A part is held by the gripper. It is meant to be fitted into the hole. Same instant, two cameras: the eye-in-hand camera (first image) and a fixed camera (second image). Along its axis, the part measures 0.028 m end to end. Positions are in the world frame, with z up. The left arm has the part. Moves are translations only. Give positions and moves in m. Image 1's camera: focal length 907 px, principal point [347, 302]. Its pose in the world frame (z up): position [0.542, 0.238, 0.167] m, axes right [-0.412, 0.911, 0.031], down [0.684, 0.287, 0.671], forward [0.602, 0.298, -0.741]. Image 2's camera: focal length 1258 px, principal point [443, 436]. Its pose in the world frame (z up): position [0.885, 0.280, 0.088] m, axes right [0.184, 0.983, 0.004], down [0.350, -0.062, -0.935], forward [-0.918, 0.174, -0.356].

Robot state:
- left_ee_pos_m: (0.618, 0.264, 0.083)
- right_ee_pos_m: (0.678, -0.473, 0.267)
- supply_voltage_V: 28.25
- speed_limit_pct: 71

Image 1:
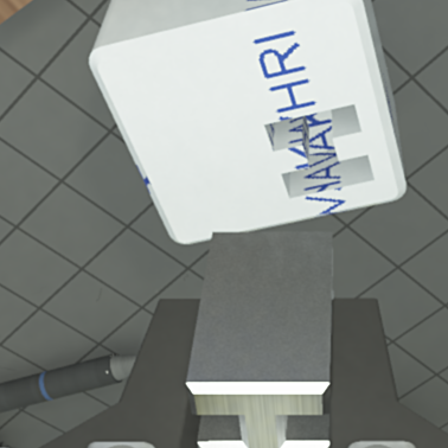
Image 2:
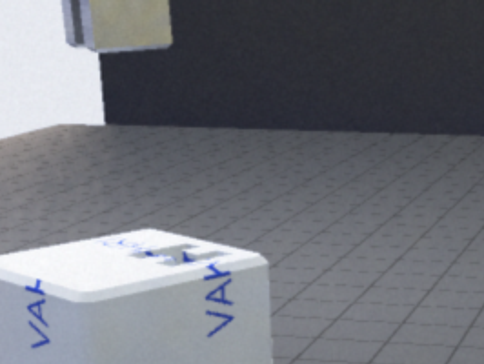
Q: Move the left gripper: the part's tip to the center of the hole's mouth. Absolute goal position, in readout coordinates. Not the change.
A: (0.622, 0.273, 0.042)

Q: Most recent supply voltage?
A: 28.25 V

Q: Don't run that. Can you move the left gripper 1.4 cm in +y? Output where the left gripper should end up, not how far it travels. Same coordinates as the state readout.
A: (0.618, 0.278, 0.083)
